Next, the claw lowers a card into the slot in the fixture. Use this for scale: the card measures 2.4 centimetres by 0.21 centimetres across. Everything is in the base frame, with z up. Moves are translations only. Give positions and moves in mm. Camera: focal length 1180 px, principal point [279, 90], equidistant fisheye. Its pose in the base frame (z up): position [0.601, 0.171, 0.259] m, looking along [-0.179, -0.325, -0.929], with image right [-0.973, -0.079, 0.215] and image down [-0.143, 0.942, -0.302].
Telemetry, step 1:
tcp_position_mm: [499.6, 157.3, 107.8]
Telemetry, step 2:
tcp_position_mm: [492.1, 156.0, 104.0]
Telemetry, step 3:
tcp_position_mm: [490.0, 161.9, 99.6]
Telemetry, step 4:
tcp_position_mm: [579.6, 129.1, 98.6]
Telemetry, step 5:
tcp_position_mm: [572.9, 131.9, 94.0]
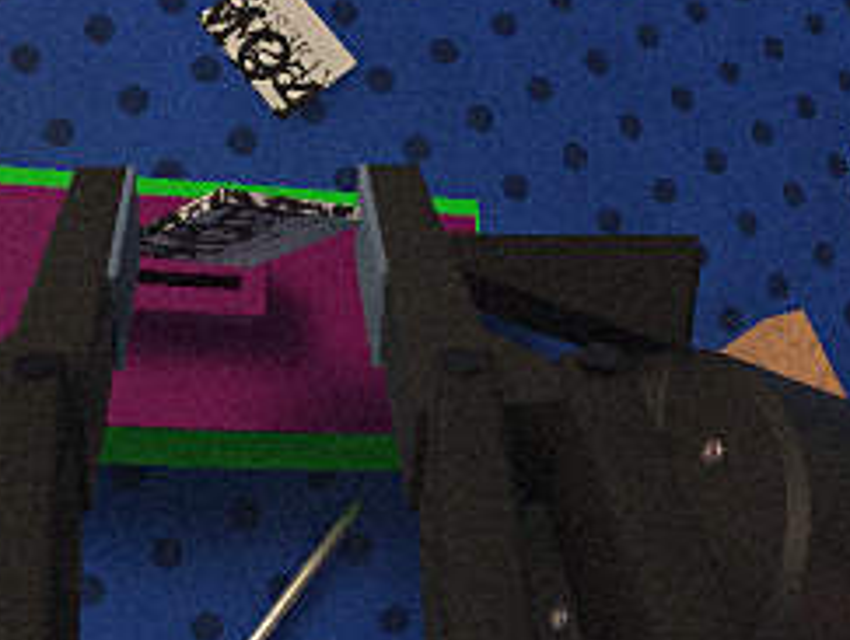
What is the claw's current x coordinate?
572.9

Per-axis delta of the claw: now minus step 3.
[82.9, -30.0, -5.6]
